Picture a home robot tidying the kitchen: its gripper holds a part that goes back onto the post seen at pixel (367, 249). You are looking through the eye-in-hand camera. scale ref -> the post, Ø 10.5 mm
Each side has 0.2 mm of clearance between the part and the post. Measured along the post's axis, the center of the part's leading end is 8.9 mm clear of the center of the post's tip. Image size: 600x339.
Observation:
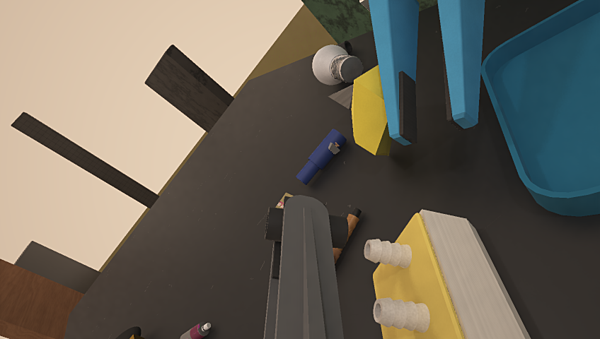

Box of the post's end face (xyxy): [364, 239, 371, 258]
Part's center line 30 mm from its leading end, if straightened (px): (281, 220)
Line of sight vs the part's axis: 74°
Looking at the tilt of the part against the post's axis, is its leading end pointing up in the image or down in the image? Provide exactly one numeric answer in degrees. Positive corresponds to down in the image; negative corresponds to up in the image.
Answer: -4
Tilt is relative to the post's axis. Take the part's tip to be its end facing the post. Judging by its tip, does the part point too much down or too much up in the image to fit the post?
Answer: up
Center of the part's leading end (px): (343, 232)
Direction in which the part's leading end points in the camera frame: [0.98, 0.14, 0.13]
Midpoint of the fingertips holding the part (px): (300, 215)
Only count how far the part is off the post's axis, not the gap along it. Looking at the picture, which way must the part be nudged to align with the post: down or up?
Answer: Down
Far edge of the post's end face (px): (364, 248)
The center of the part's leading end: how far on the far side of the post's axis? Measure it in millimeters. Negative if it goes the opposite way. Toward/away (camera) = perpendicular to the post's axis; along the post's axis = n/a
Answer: 9.9
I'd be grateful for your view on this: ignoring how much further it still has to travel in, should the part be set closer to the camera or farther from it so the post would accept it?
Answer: closer
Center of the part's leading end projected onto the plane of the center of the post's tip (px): (361, 236)
